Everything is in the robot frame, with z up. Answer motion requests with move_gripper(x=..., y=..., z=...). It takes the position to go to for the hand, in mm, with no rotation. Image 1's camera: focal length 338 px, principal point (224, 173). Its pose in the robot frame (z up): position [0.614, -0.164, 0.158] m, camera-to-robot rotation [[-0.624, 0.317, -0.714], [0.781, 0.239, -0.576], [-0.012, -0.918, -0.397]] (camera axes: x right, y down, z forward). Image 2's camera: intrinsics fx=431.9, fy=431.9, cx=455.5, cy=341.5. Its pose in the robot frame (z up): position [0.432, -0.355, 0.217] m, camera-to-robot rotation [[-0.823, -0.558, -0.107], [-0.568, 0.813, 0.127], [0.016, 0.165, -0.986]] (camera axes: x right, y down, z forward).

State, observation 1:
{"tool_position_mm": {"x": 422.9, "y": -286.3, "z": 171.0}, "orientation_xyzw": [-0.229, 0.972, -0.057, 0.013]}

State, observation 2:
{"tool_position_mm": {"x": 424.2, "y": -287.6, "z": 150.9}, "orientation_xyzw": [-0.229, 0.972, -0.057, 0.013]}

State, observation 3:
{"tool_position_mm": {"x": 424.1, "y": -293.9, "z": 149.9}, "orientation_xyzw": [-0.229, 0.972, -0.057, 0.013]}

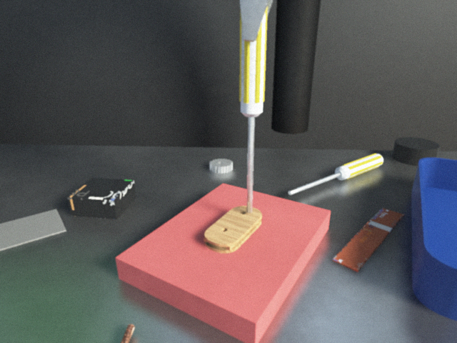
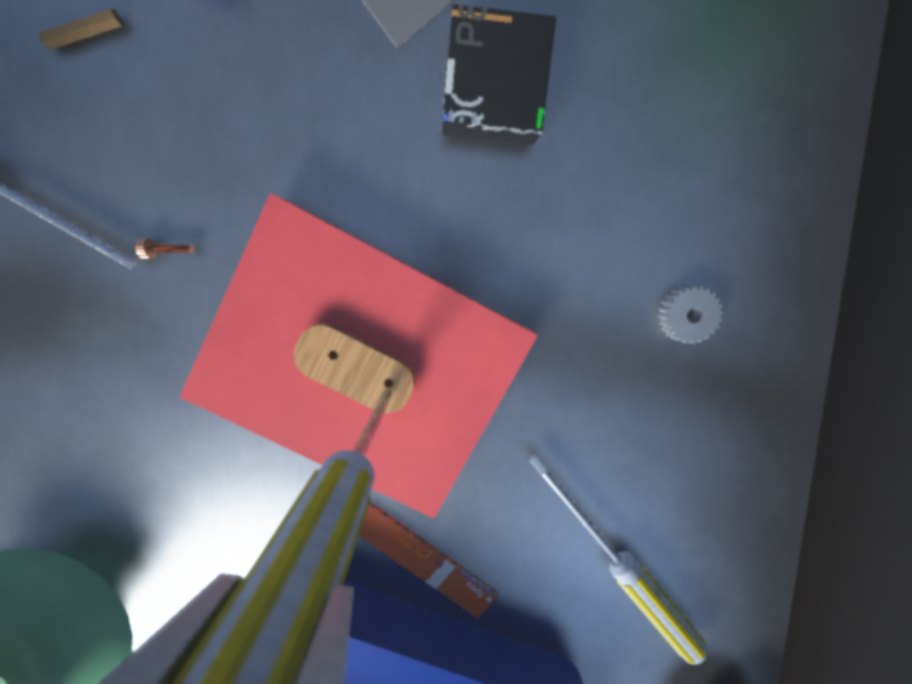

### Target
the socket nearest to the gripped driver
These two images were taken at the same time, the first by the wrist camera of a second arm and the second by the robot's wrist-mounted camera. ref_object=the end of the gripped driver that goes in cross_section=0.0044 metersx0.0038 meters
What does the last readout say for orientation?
[-0.229, 0.972, -0.057, 0.013]
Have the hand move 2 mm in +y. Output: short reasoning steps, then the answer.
Now at {"x": 424.1, "y": -293.9, "z": 149.9}
Move by {"x": 0.0, "y": 2.0, "z": 0.0}
x: 424.1 + 0.0 = 424.1
y: -293.9 + 2.0 = -291.9
z: 149.9 + 0.0 = 149.9
Answer: move_gripper(x=424.1, y=-291.9, z=149.9)
